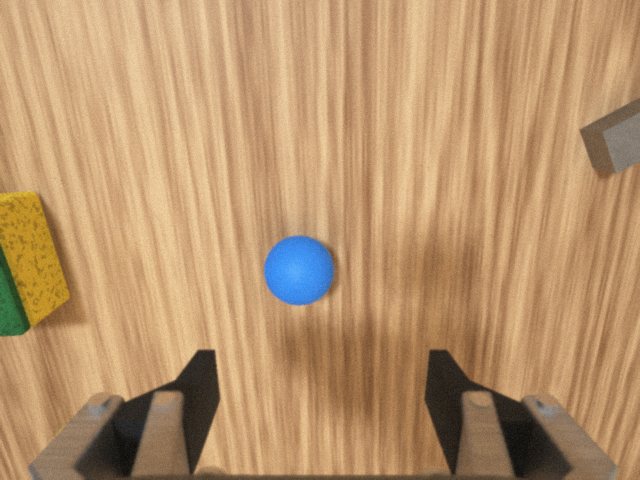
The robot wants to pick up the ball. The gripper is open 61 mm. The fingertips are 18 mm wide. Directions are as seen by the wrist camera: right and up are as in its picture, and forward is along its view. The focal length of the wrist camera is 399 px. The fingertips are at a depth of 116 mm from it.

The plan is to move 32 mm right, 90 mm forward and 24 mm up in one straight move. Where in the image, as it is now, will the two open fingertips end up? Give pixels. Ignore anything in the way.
[323, 270] and [441, 270]

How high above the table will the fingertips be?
12 mm

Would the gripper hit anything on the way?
Yes

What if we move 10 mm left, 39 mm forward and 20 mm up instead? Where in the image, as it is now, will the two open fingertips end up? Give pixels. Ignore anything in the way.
[217, 290] and [373, 290]

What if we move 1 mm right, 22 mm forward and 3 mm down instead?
[236, 361] and [412, 362]
